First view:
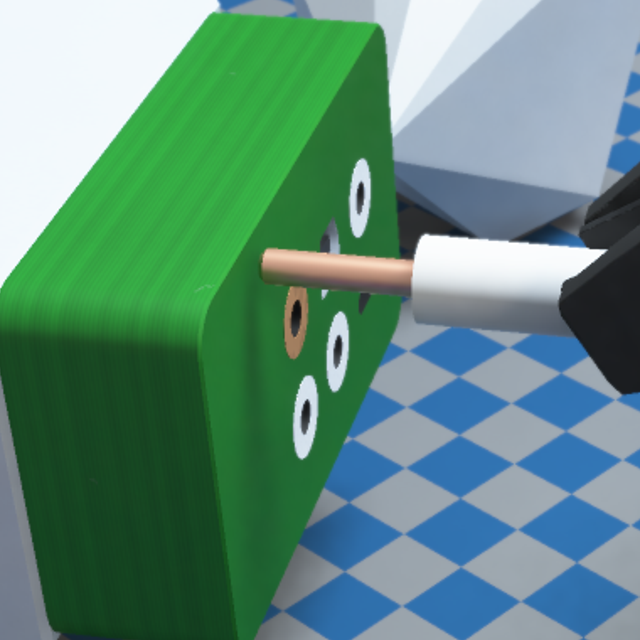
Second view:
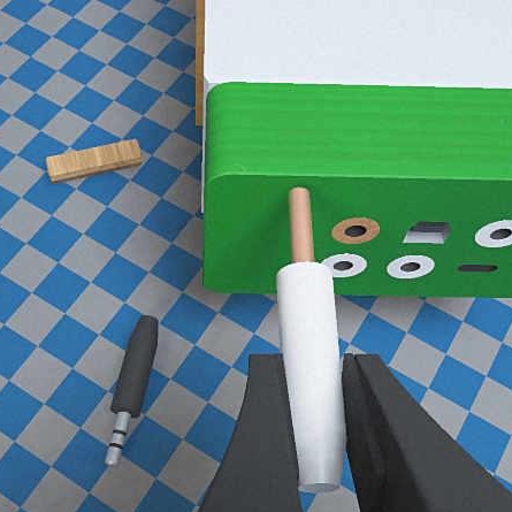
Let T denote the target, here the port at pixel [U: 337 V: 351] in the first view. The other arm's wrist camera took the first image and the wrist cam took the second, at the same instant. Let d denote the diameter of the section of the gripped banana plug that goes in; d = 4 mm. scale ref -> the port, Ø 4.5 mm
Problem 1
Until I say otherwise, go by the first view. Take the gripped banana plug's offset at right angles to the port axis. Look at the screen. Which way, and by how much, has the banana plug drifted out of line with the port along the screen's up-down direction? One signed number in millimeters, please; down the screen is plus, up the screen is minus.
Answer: -9.4 mm
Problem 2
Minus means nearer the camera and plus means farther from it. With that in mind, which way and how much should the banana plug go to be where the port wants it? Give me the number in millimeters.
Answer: +40.4 mm
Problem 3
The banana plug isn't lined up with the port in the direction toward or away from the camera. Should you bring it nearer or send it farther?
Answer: Farther
